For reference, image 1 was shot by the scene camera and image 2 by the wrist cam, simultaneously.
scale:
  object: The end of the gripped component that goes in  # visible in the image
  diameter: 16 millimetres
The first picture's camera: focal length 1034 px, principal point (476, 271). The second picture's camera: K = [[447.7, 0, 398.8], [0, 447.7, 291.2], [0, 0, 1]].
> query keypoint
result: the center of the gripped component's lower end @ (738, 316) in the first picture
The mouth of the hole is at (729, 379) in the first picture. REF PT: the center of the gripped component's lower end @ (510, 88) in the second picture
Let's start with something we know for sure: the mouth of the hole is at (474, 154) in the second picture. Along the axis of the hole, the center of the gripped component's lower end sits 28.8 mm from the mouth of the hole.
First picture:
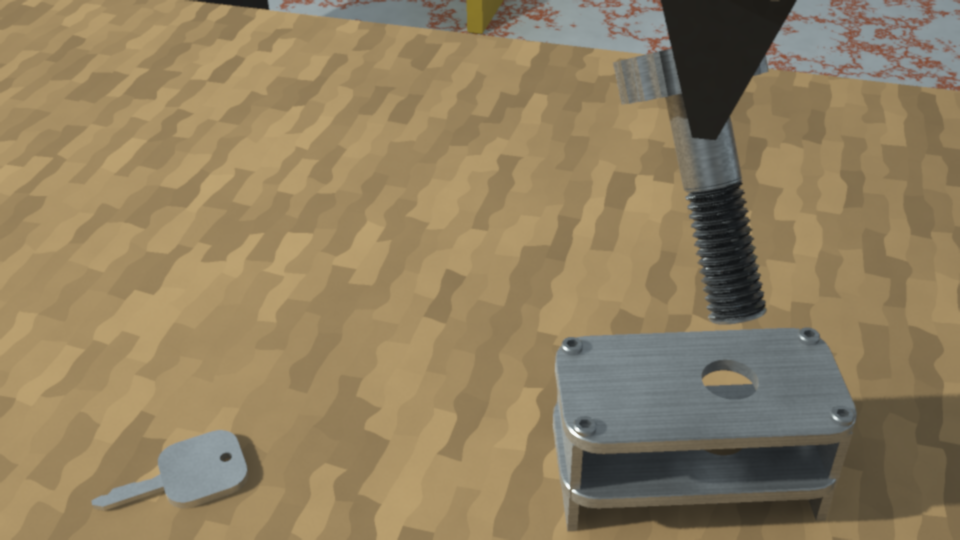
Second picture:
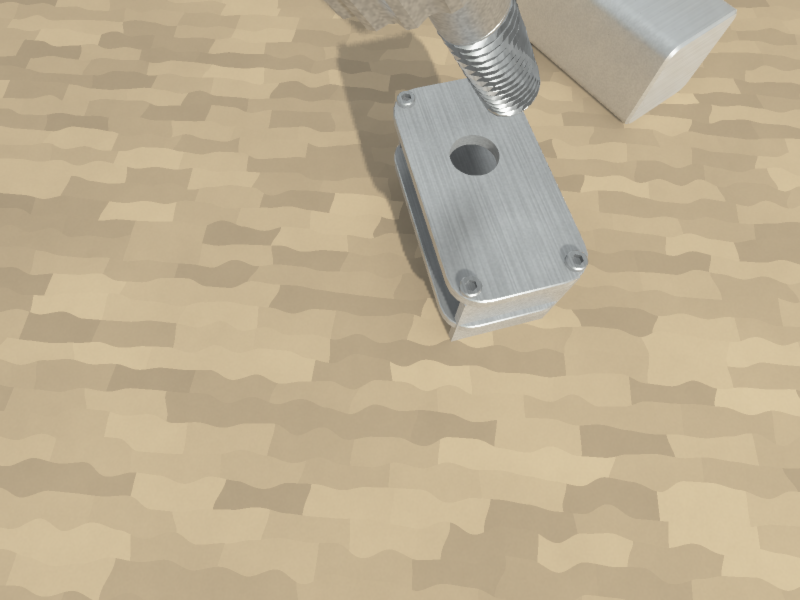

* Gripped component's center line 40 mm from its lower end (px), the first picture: (710, 172)
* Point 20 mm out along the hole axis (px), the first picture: (739, 328)
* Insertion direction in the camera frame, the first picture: [0.02, 0.77, 0.63]
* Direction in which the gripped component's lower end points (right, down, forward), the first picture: [0.23, 0.96, 0.16]
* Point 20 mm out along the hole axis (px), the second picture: (485, 109)
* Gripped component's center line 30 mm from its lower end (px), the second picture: (480, 25)
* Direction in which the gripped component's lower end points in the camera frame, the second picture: [0.43, 0.03, 0.90]
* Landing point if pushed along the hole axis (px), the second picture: (490, 158)
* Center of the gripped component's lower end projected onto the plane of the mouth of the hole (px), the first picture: (724, 390)
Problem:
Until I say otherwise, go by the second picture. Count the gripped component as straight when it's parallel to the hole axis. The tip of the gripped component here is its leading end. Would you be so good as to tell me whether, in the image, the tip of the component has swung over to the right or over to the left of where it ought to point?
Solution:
It has swung 19° over to the right.
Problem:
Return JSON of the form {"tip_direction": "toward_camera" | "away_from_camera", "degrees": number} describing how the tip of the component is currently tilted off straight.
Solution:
{"tip_direction": "away_from_camera", "degrees": 26}
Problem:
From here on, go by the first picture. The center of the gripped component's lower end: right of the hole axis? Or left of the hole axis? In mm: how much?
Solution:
Left, 1.0 mm
